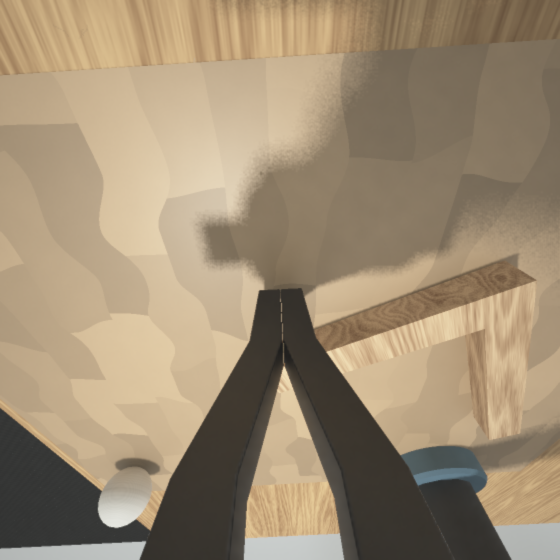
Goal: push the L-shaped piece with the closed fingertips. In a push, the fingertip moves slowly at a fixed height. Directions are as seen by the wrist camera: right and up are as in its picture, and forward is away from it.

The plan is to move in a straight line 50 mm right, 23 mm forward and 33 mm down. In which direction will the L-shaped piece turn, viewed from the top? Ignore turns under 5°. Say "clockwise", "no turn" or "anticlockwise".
anticlockwise
